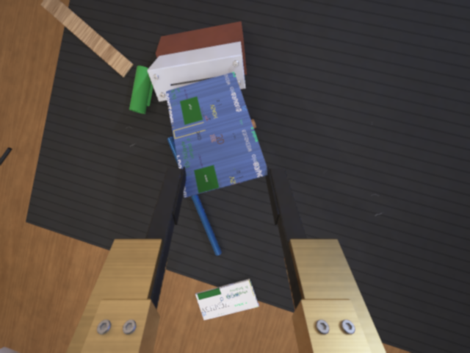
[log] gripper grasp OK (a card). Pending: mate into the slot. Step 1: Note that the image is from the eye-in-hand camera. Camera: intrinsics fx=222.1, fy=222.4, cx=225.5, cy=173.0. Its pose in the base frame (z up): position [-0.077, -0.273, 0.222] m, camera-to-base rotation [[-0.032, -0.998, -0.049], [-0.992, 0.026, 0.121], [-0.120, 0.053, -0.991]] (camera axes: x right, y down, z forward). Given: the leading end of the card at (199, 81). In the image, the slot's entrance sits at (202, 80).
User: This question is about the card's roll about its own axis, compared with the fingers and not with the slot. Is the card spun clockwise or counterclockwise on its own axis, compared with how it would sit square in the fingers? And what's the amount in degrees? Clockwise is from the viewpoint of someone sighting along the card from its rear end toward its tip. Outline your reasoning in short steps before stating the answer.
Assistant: Across its tip, its midline runs from (167, 90) to (232, 72)
Square in the fingers, that would run from (166, 87) to (232, 75)
So it's rolled about 7° counterclockwise
Answer: Counterclockwise, 7°

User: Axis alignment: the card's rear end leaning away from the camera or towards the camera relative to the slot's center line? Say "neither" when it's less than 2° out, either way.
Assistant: Away

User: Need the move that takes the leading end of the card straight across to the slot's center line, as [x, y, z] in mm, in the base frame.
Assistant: [-2.9, 0.1, -2.4]

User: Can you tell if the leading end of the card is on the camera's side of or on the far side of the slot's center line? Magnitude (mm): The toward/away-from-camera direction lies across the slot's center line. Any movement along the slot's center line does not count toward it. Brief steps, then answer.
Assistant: Tip at (199, 81), slot at (202, 80)
Gap along the axis ≈ 13.9 mm
Pushed straight in, it lands at (201, 75)
Its miss has a component of 4.3 px towards the camera
Scale that way ≈ 1.24 px/mm
Offset = 4.3 / 1.24 = 3.5 mm
Answer: Camera's side, 3.5 mm

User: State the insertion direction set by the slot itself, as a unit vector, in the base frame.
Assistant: [0.64, 0.05, -0.77]

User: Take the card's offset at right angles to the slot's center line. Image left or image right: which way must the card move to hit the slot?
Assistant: Image right

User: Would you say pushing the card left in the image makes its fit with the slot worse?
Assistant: Yes

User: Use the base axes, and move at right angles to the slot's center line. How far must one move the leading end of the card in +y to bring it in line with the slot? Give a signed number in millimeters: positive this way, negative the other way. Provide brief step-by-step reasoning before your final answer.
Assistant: Move right ≈ 1.6 mm, along [-0.31, -0.90, -0.31]
Move away from the camera ≈ 3.5 mm, along [-0.71, 0.43, -0.56]
y: 1.6 × -0.9 + 3.5 × 0.43 = 0.1 mm
Answer: 0.1

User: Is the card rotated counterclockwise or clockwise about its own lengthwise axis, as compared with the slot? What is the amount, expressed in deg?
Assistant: Counterclockwise, 1°

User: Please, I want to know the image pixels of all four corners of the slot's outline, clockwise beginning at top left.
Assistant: (170, 84), (234, 73), (234, 75), (171, 85)

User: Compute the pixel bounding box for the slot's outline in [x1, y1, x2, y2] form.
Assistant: [170, 73, 234, 85]

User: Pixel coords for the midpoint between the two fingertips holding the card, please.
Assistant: (226, 171)

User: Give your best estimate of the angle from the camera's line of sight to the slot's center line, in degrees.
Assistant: 21°

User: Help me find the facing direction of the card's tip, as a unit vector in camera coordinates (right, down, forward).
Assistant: [-0.24, -0.90, 0.37]

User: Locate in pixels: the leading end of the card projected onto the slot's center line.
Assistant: (200, 86)
